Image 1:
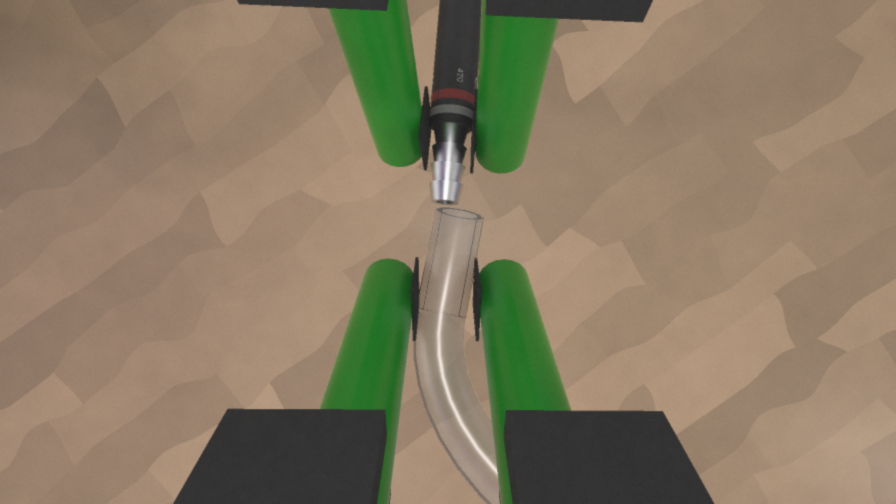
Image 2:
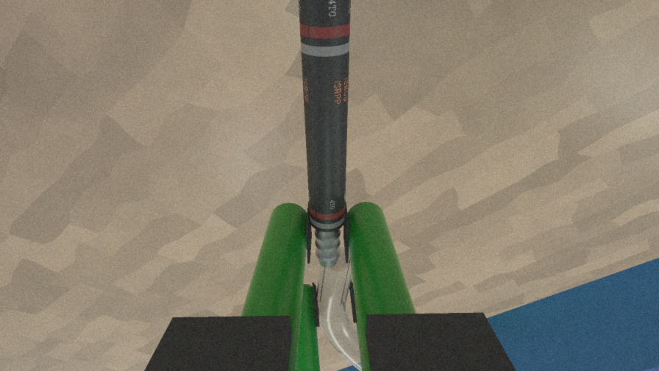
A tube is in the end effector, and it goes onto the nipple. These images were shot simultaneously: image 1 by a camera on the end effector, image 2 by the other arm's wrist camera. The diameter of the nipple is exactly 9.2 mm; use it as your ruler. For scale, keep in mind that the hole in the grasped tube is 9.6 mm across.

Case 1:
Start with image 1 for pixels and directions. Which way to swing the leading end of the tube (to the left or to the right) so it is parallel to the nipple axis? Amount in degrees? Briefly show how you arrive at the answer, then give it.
Leading end at [459, 213]
20 mm back along its center line: [445, 288]
If it were straight, that would be at [453, 289]
The difference has a component of 8.1 px to the left
At about 3.83 px/mm, that's 8.1 / 3.83 = 2.1 mm
Its tail end leans asin(2.1 / 20) = 6° that way, so its leading end points to the right
Final answer: Left, 6 deg
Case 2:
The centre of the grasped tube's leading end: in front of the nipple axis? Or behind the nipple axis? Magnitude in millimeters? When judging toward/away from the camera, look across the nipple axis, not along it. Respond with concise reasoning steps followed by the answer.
Image 1: leading end at [459, 213], nipple at [444, 202]
Image 2: leading end at [338, 258], nipple at [327, 260]
Let g be the gap along the axis, d the offset away from image 1's camera, and s the offset to the right in image 1
s ≈ 4.1 mm
In image 1 it looks 2.7 mm out along the axis: 0.98 g + 0.2 d = 2.7
In image 2 it looks -0.8 mm out along the axis: 0.66 g - 0.75 d - 0.04 s = -0.8
Solving: g = 2.2 mm, d = 2.8 mm
Final answer: Behind, 2.8 mm
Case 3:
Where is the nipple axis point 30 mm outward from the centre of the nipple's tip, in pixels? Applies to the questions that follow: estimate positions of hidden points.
[435, 318]
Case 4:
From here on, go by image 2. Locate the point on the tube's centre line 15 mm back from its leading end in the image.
[333, 282]
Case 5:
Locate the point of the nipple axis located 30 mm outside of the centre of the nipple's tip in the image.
[328, 307]
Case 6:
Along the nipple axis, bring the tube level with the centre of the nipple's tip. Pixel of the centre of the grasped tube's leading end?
[338, 254]
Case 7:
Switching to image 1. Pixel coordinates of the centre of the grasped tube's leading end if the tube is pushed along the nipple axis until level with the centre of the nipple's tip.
[460, 205]
